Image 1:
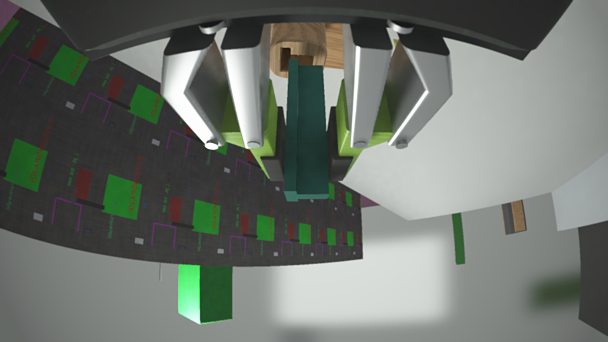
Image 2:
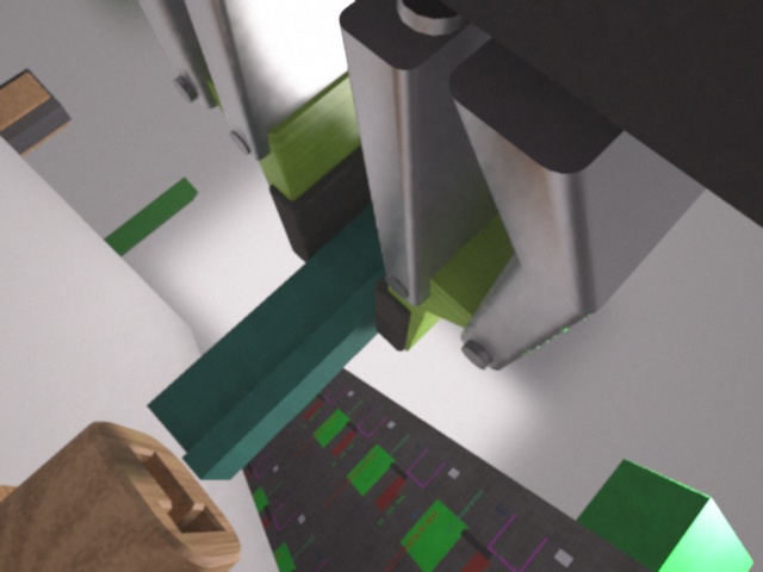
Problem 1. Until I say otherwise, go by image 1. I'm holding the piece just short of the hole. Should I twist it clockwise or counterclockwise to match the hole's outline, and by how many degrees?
Clockwise, 5.7 degrees.
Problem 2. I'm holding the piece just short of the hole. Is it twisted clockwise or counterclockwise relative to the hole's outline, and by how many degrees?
Counterclockwise, 5.7 degrees.
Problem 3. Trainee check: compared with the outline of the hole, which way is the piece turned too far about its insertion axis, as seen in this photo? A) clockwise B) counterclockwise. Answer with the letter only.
B
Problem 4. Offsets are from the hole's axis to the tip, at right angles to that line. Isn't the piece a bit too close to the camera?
No
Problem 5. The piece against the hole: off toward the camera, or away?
away
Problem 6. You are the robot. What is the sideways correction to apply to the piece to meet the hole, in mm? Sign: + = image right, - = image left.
-5.8 mm
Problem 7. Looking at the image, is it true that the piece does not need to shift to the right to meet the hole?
Yes
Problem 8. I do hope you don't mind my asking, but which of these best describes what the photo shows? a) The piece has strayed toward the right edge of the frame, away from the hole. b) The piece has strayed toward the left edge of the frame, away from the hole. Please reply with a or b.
a
